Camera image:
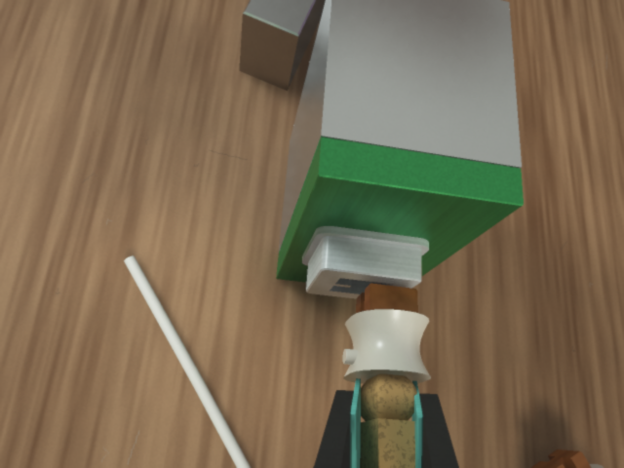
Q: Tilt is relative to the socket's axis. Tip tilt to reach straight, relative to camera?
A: 4° toward the camera.
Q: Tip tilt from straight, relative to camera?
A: 4° away from the camera.
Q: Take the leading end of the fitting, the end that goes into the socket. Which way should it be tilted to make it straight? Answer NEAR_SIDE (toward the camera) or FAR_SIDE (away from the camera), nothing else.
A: NEAR_SIDE
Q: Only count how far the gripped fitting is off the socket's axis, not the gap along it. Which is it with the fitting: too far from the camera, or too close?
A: Too close to the camera, 5.2 mm.
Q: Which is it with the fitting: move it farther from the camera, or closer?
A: Move it farther from the camera, 5.2 mm.
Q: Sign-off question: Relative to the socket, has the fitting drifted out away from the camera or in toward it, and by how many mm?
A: In toward the camera, 5.2 mm
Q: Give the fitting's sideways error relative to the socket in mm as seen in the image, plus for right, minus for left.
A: +7.3 mm
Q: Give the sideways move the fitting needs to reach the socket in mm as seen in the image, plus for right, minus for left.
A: -7.3 mm
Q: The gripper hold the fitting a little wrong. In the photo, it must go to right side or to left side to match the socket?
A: Left side
